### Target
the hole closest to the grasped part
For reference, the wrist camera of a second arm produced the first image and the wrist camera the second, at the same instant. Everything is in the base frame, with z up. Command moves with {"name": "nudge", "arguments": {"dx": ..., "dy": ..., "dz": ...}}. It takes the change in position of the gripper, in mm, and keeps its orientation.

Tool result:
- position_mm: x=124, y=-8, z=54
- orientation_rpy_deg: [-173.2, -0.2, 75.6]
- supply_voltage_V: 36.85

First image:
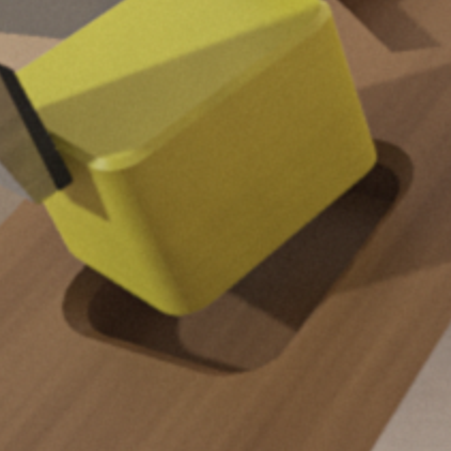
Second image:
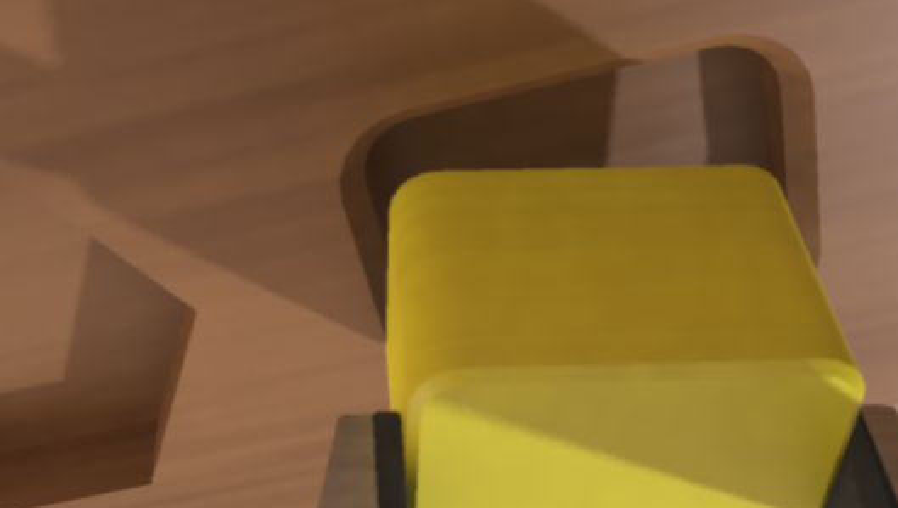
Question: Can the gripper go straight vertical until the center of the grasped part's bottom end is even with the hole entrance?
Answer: {"name": "nudge", "arguments": {"dx": 0, "dy": 0, "dz": -2}}
